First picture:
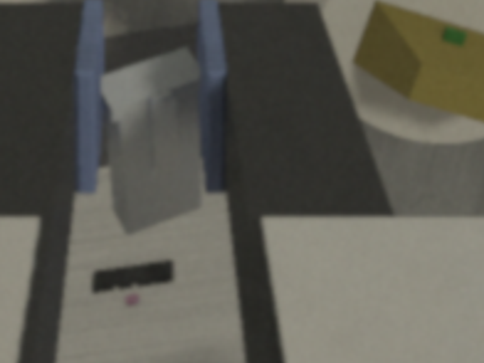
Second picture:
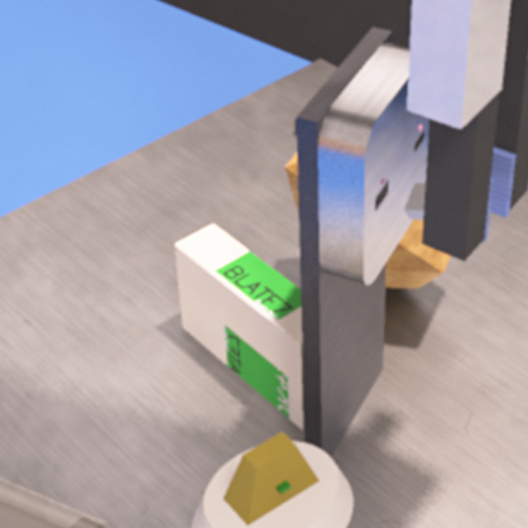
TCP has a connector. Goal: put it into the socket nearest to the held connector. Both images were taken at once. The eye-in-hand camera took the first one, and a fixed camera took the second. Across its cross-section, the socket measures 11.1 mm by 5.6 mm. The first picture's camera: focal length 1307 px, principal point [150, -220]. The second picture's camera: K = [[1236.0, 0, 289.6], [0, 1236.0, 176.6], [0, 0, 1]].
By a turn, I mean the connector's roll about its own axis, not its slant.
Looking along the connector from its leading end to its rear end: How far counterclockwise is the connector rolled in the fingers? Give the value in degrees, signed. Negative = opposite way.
-24
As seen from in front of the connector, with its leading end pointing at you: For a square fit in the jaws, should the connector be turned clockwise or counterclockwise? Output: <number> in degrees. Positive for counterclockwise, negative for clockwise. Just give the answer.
24
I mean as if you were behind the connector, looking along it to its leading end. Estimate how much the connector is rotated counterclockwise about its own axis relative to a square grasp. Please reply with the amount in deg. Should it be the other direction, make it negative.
24
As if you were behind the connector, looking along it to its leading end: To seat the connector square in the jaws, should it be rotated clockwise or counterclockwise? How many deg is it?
clockwise, 24°
